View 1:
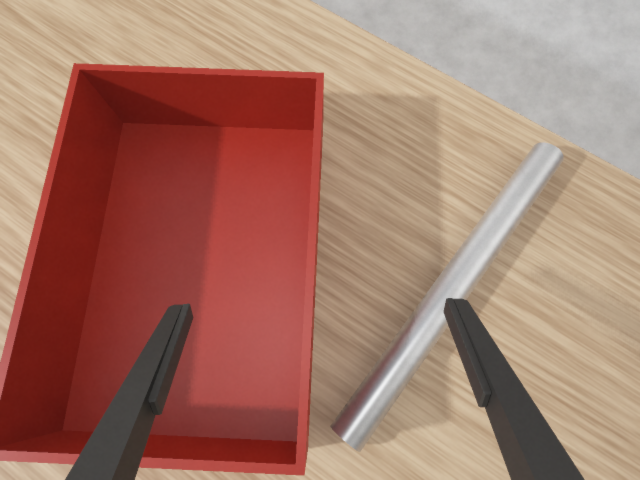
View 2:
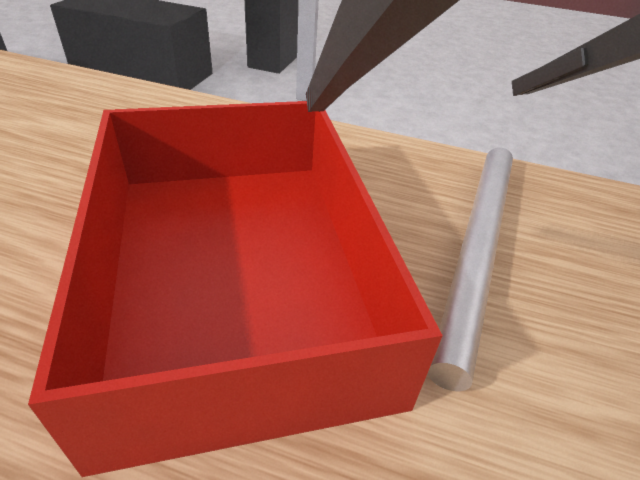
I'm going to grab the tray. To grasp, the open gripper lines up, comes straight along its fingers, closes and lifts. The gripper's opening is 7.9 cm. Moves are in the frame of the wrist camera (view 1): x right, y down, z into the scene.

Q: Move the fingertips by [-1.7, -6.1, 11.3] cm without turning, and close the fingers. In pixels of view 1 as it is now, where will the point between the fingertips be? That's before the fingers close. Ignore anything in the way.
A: [289, 170]

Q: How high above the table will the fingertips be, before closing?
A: 3.1 cm

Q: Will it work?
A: Yes.

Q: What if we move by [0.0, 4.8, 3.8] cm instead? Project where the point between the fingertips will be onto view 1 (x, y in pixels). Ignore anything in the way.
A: [318, 411]

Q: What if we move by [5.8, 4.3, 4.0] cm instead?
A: [460, 397]
